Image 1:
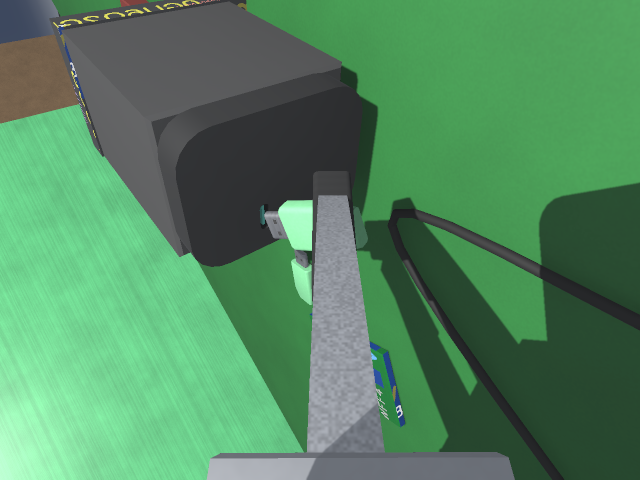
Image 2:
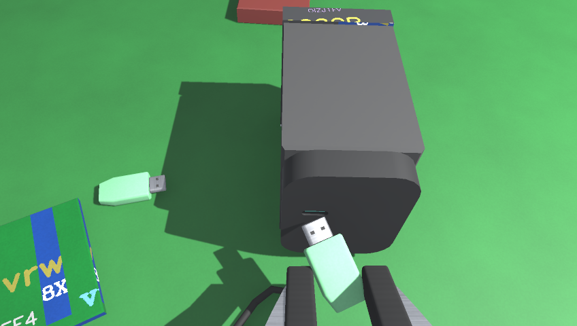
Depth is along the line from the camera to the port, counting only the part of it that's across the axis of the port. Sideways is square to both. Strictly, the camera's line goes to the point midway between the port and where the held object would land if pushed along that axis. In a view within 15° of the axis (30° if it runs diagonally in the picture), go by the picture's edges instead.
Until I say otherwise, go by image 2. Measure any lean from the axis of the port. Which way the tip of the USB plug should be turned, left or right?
It should be turned to the right.
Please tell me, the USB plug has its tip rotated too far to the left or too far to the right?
Too far to the left.
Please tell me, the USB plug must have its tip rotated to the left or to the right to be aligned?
To the right.
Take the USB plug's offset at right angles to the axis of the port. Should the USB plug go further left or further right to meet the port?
right
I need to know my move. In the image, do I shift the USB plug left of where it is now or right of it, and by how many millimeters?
Right of it, 0.8 mm
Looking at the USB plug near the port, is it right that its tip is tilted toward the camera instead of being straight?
Yes
